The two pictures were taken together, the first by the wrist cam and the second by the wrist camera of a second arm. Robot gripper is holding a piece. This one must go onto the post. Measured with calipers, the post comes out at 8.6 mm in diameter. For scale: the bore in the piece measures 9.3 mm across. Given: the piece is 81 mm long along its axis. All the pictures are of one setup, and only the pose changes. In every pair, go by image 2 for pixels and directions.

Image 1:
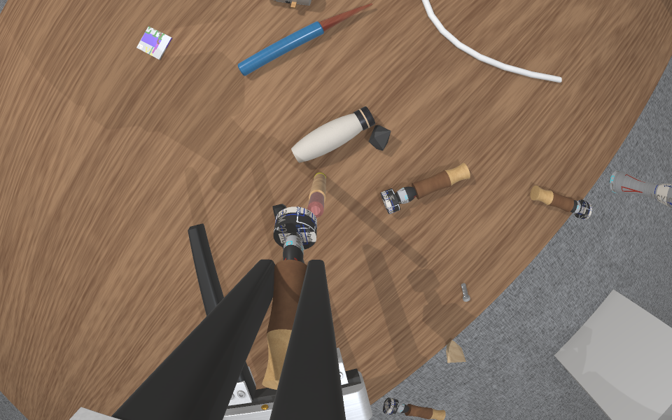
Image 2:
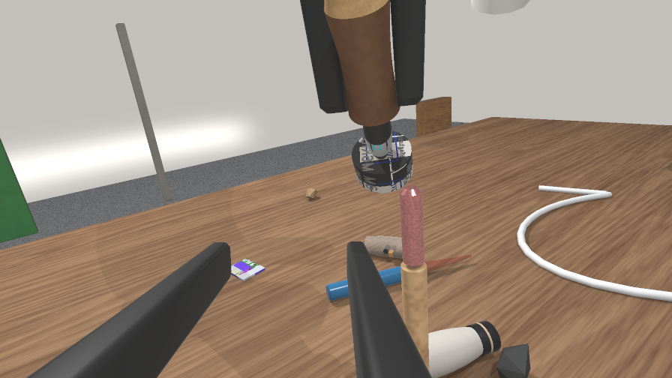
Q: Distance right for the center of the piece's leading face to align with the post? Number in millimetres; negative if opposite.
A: 9.4

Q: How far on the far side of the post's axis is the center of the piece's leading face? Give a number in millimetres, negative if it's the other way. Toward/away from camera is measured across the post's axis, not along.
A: -2.9
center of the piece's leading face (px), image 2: (384, 171)

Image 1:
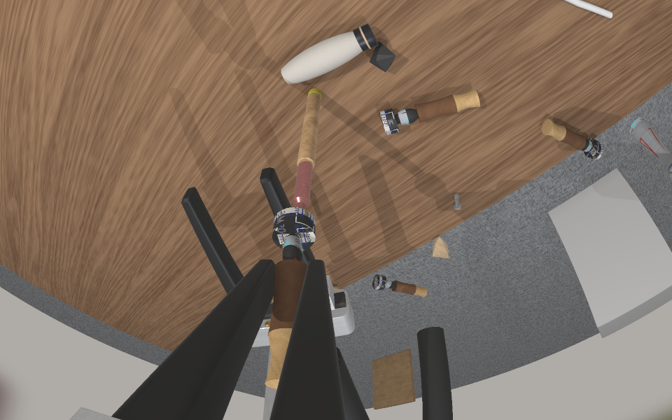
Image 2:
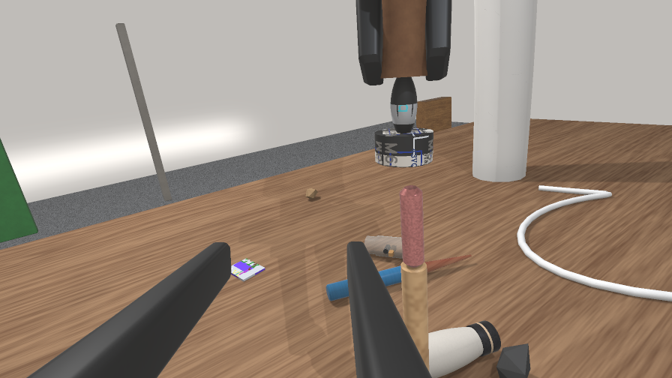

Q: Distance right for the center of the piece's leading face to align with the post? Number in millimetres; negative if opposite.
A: 2.2

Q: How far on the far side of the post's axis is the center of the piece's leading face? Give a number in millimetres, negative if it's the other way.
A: -0.8
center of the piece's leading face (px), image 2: (403, 160)

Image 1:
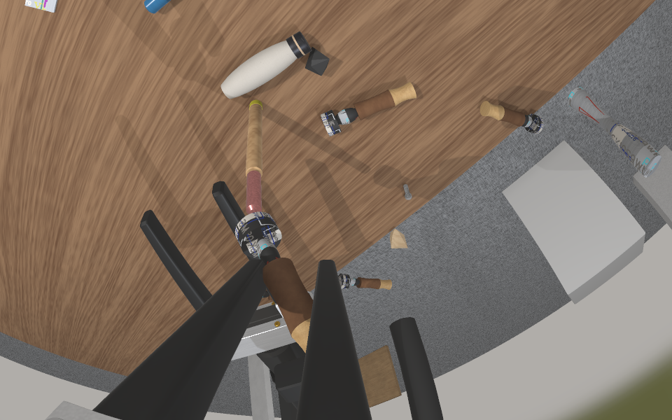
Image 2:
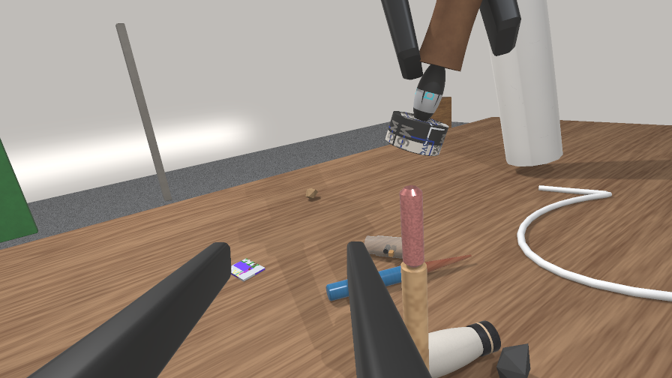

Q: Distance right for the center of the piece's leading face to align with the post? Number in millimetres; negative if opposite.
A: -0.9

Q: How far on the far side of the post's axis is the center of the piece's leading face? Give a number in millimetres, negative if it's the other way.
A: 4.0
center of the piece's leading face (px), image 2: (411, 146)

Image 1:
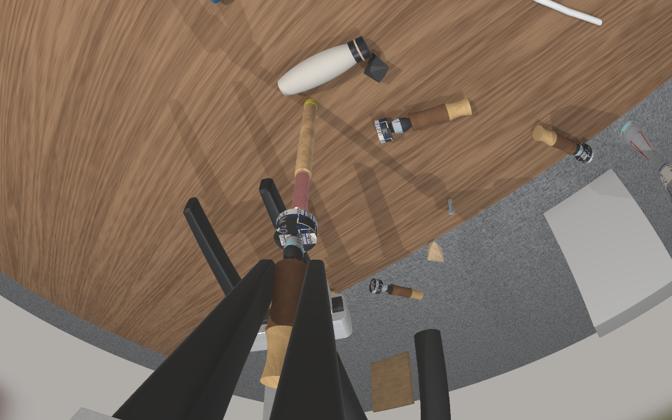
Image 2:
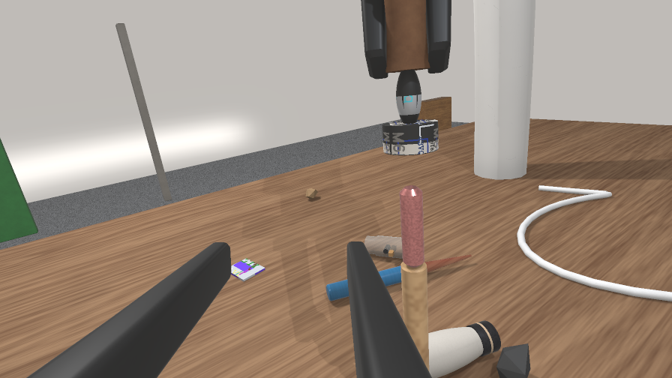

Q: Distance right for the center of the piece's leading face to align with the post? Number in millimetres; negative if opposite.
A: -0.4

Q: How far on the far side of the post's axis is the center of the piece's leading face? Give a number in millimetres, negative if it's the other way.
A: 7.0
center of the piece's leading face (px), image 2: (410, 150)

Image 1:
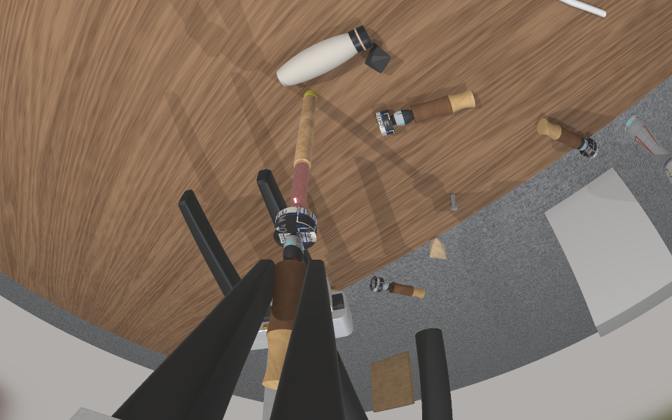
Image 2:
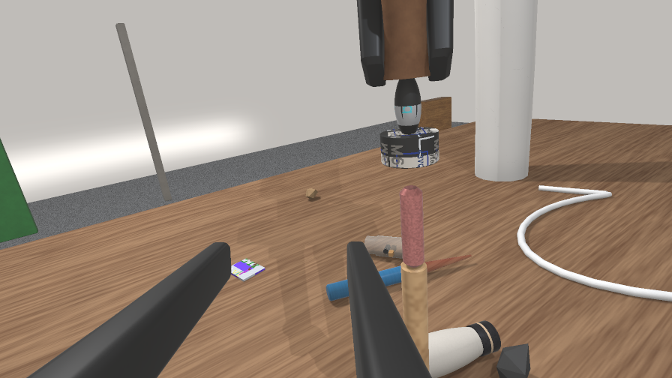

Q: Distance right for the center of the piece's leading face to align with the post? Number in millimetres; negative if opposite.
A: 0.0

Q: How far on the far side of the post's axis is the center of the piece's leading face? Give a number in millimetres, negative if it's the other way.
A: 0.0
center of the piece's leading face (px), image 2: (409, 160)

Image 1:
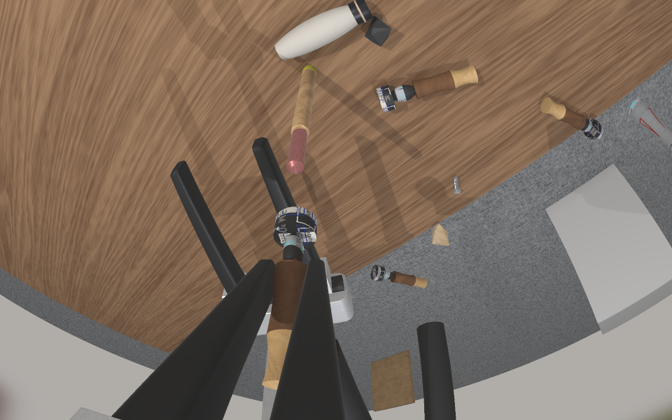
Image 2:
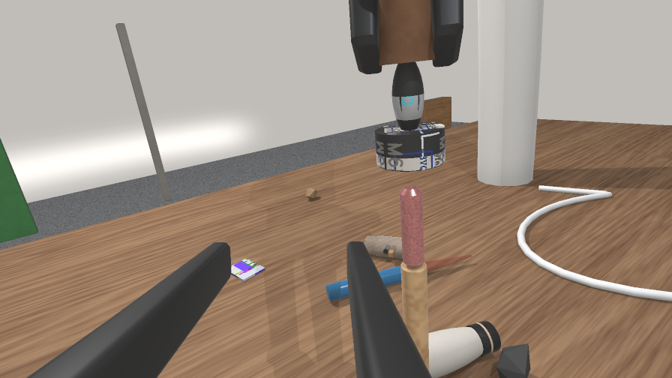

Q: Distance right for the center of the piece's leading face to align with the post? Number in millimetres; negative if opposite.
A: -0.1

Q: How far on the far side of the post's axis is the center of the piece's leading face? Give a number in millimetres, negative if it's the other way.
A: -20.0
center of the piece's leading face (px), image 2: (410, 162)
